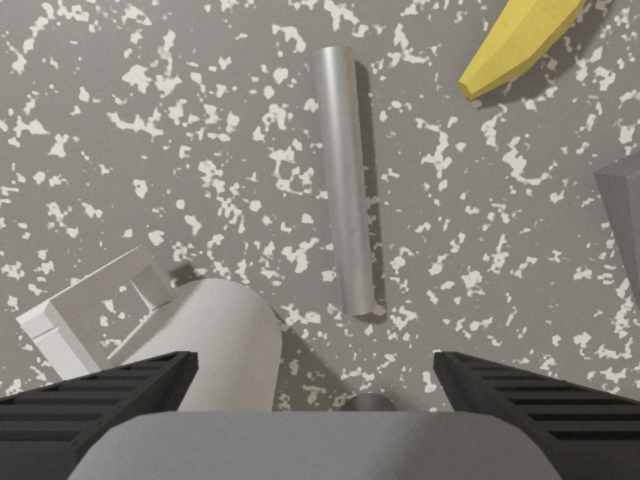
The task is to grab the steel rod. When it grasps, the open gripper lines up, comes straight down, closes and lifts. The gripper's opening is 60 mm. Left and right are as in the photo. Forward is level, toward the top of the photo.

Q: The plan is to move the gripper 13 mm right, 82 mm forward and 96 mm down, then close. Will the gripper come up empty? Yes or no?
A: No

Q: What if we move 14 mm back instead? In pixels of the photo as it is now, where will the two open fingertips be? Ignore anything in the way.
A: (202, 406) and (429, 406)

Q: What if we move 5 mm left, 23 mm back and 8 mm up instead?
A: (174, 459) and (415, 459)

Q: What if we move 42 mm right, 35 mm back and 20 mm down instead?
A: (352, 423) and (535, 423)

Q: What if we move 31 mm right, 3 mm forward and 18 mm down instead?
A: (321, 318) and (522, 319)

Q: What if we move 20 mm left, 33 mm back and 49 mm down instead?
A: (188, 367) and (340, 367)

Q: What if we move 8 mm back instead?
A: (200, 386) and (431, 386)
